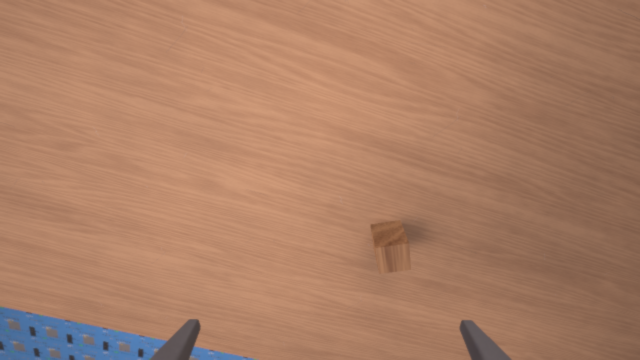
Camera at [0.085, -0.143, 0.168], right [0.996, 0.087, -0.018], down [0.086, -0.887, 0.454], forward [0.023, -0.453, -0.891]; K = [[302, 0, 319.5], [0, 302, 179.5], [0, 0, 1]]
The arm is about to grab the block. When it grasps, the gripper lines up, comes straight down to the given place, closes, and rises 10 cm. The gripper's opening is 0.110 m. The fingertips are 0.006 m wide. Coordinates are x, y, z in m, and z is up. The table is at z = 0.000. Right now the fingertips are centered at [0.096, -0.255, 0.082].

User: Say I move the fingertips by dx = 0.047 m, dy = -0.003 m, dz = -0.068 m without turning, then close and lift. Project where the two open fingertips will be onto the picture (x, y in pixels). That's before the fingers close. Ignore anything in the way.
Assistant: [313, 238] and [489, 238]

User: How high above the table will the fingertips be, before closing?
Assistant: 0.014 m

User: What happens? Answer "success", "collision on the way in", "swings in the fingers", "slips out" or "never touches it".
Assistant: success
